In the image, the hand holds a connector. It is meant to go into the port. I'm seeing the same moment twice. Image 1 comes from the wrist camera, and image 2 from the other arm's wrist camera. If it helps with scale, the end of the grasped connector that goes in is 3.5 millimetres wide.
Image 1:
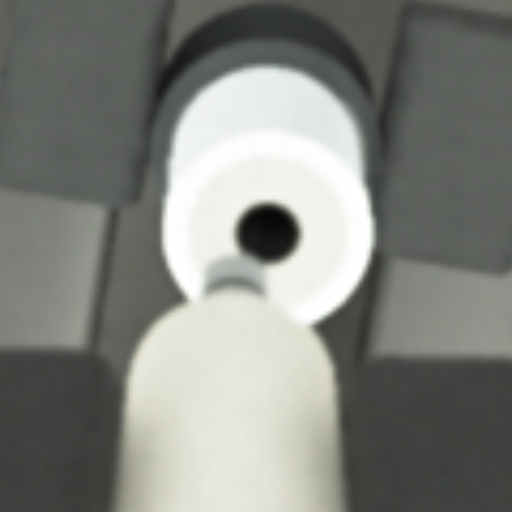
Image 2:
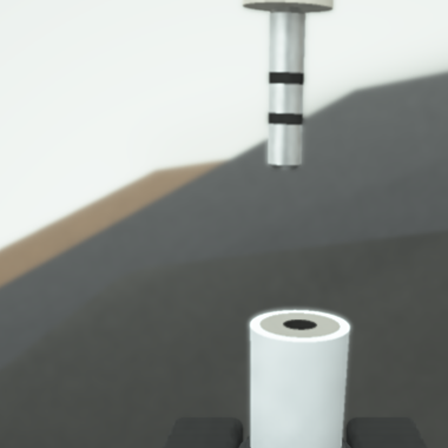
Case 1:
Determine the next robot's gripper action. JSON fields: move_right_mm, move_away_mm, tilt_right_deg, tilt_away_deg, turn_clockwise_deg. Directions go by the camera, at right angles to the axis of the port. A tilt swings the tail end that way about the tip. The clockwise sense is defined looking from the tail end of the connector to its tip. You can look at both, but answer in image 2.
{"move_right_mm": 2.1, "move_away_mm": -2.1, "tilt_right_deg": 0, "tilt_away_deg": 0, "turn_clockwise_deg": 0}
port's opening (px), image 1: (267, 233)
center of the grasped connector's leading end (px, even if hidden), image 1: (234, 284)
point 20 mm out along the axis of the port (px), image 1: (270, 362)
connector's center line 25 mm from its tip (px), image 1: (230, 496)
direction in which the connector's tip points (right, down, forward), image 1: [0.00, -0.37, 0.93]
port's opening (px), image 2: (300, 324)
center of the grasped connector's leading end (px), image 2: (284, 169)
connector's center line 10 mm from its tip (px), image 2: (286, 57)
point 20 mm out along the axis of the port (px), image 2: (306, 125)
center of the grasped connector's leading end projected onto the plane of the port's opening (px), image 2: (281, 318)
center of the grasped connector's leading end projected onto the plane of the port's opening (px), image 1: (236, 190)
